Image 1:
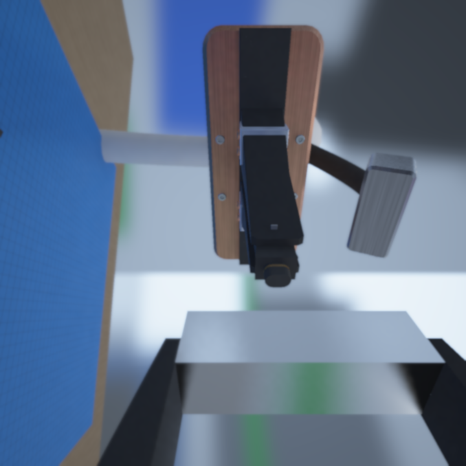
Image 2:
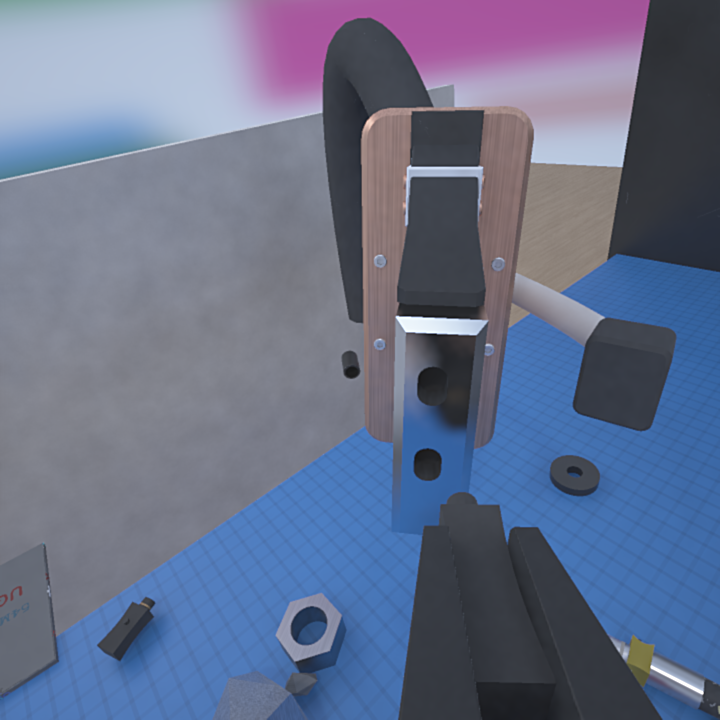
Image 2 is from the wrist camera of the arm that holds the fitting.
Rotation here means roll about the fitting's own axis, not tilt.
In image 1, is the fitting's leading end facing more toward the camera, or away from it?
Toward

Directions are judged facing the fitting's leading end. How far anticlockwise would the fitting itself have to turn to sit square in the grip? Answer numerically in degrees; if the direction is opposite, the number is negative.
0
